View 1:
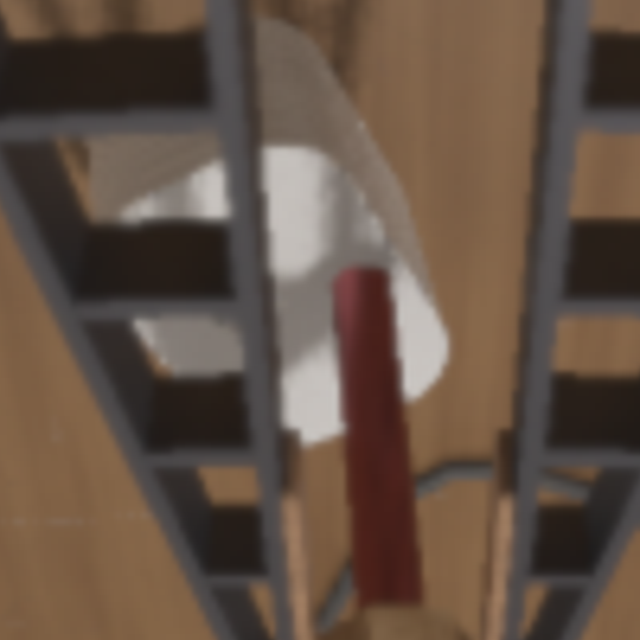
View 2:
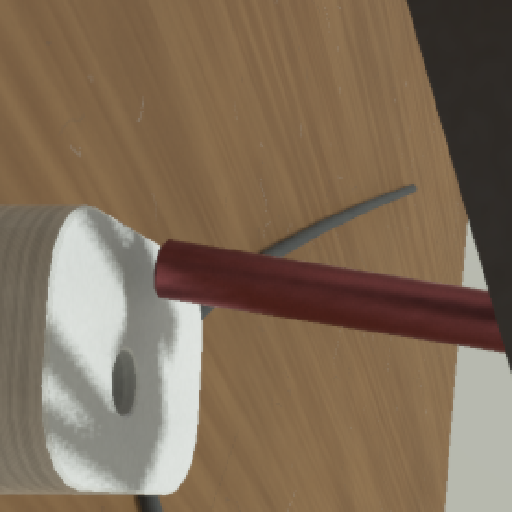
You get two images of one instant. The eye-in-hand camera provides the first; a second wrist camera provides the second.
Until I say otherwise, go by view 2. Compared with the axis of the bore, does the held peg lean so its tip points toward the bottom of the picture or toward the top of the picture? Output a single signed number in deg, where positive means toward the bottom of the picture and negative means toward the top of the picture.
-9.2
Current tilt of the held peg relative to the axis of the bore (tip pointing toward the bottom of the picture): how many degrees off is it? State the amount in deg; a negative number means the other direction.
-9.2
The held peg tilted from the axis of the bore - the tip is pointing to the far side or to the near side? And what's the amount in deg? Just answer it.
4.4° to the near side
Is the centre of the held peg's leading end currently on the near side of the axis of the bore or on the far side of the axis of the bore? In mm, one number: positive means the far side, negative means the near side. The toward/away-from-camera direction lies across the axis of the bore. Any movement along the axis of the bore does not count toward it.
2.7
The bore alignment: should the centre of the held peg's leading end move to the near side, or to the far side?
Near side
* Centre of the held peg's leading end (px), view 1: (362, 282)
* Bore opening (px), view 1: (247, 308)
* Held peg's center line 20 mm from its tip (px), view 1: (375, 439)
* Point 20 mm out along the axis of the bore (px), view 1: (270, 443)
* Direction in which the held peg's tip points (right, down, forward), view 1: [-0.08, -0.91, 0.41]
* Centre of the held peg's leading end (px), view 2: (162, 268)
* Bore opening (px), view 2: (126, 382)
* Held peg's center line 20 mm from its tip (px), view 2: (342, 297)
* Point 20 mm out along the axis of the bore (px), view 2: (309, 382)
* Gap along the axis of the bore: 3.0 mm
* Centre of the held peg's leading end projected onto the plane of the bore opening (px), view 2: (135, 268)
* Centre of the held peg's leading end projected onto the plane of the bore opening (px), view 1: (357, 263)
